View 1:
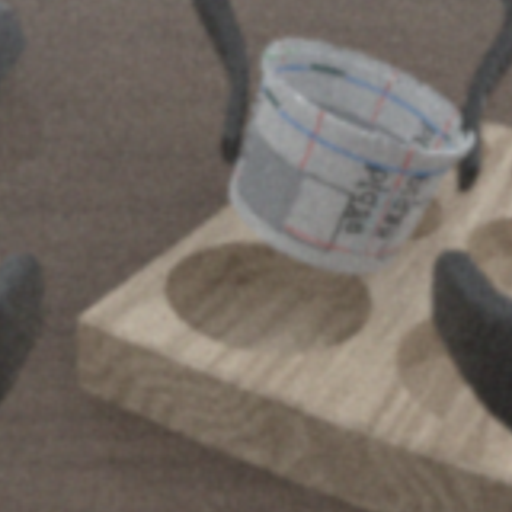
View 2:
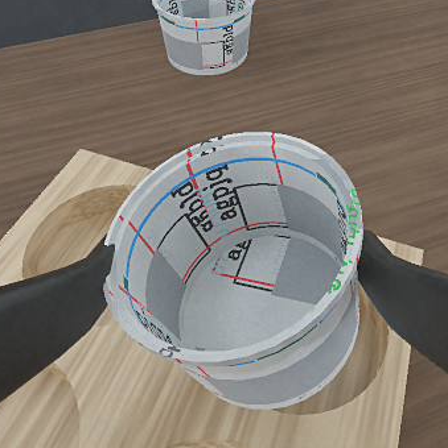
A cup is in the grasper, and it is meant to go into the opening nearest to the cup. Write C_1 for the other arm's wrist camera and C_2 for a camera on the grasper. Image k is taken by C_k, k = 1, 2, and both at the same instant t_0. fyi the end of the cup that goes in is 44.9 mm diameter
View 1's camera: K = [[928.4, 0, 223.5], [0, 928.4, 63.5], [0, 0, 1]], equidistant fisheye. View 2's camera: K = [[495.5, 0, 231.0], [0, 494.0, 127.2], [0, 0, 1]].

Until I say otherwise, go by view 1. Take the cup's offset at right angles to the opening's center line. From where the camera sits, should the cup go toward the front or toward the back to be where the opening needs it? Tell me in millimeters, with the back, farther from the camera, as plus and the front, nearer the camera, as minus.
-8.4 mm

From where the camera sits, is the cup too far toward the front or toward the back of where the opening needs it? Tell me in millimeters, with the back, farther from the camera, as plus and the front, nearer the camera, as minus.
+8.4 mm

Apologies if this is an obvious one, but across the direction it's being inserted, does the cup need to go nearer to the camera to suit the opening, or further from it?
nearer

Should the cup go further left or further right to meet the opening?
left

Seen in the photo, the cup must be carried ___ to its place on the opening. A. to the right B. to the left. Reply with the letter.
B

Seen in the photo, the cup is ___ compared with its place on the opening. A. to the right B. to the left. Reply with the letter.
A

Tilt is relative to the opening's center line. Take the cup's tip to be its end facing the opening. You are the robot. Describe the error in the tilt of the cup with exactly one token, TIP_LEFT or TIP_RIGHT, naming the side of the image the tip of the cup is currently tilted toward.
TIP_LEFT

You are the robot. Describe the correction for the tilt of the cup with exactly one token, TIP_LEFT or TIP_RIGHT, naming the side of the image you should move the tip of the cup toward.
TIP_RIGHT
